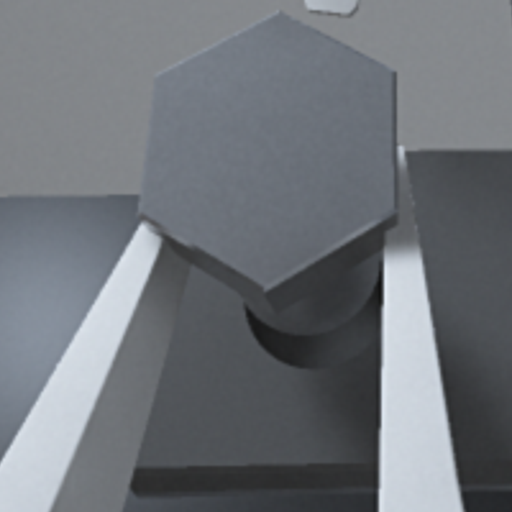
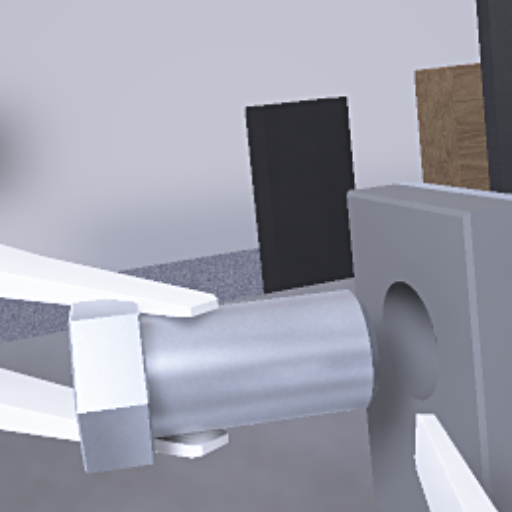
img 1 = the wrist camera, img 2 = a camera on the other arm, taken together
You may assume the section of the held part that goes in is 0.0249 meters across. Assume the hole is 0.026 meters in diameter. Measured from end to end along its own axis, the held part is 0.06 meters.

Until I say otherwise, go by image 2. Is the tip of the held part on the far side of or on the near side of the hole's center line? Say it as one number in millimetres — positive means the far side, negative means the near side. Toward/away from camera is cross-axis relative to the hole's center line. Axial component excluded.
-1.9
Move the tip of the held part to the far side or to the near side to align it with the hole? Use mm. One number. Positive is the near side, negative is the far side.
-1.9
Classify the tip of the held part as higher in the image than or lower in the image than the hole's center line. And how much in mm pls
0.4 mm higher
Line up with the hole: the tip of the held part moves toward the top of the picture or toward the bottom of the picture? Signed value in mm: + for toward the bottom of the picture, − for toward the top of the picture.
0.4
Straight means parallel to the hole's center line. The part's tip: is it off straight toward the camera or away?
Toward, by 7°.
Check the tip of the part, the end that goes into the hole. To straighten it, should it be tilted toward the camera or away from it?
Away from it
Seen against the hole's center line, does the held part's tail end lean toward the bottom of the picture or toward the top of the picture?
Up
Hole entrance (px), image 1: x=317, y=292
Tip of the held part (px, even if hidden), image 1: x=308, y=259
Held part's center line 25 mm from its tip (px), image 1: x=296, y=219
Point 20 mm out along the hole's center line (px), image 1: x=311, y=249
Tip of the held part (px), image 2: x=364, y=346
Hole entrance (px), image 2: x=409, y=340
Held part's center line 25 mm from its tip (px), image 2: x=248, y=362
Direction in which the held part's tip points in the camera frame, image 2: [0.98, -0.11, 0.14]
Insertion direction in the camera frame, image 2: [0.95, -0.13, 0.27]
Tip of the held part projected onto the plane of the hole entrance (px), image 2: x=412, y=337
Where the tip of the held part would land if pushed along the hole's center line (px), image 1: x=312, y=283
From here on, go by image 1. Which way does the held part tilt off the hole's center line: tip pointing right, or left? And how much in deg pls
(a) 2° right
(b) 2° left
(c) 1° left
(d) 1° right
a
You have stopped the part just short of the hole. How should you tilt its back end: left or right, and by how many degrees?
Right, 2°
